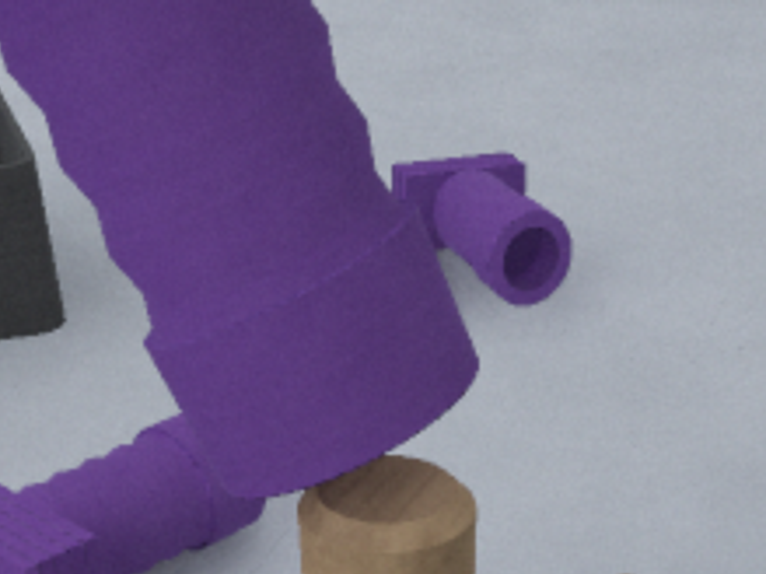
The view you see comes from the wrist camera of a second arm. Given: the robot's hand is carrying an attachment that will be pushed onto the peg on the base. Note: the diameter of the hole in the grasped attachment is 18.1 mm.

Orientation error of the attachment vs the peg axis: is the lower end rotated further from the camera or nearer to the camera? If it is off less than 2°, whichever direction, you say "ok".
nearer

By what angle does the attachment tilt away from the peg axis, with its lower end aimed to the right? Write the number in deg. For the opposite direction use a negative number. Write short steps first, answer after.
Lower end at x=349, y=423
30 mm back along its center line: x=189, y=89
If it were straight, that would be at x=335, y=61
The difference has a component of 151.6 px to the left
At about 12.51 px/mm, that's 151.6 / 12.51 = 12.1 mm
Its upper end leans asin(12.1 / 30) = 24° that way, so its lower end points to the right
Answer: 24

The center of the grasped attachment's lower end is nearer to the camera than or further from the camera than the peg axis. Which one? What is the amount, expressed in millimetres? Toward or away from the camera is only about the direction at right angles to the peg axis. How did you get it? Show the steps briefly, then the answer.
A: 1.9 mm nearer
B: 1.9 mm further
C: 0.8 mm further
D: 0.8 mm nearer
Lower end at x=349, y=423, peg at x=386, y=487
Gap along the axis ≈ 5.7 mm
Pushed straight on, it lands at x=352, y=478
Its miss has a component of 9.6 px further from the camera
Scale that way ≈ 4.95 px/mm
Offset = 9.6 / 4.95 = 1.9 mm
Answer: B

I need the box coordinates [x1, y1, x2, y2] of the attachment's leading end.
[224, 352, 480, 500]

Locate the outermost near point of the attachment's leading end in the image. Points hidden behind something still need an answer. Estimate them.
x=342, y=476

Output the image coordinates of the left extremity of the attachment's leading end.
x=224, y=481

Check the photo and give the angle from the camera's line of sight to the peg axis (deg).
62°

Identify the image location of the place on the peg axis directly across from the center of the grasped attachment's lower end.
x=385, y=432
